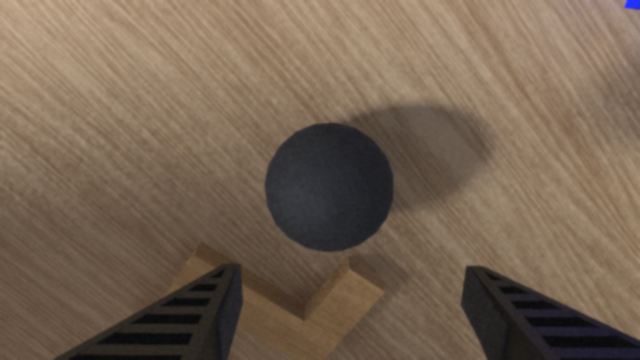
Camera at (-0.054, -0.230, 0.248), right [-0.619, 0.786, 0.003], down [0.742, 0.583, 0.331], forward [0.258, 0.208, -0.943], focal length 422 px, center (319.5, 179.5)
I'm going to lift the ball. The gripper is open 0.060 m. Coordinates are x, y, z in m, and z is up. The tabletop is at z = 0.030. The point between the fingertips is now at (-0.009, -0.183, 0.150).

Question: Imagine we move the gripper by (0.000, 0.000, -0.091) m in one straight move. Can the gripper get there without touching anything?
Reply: No.
